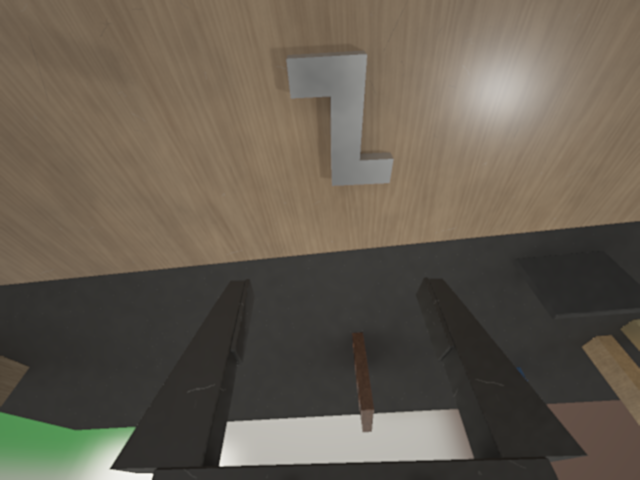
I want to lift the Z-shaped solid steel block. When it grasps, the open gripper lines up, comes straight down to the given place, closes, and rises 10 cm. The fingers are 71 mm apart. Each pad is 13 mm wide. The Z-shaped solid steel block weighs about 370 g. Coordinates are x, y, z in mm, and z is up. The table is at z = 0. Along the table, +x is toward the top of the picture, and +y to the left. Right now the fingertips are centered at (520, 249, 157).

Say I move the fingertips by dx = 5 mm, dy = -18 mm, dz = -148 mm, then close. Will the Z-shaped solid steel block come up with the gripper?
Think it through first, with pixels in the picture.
Open fingertips: (302, 131) and (389, 131)
Their height above the table: 8 mm
Way in: clear.
The fingers overlap it by 4 mm from their tips.
Width at the pads: 24 mm
Once gripped, the pads press on it head-on.
Weight: about 370 g
Center of mass: (345, 128), 2 mm horizontally from the middle of where it's gripped
The pads can hold that.
Answer: Yes

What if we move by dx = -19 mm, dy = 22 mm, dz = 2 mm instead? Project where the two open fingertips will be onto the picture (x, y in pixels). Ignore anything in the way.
(211, 315) and (362, 313)

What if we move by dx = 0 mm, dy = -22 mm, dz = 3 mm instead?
(305, 292) and (473, 290)

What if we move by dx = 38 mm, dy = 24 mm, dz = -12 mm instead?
(168, 197) and (370, 197)

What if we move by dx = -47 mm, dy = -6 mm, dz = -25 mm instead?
(282, 298) and (396, 296)
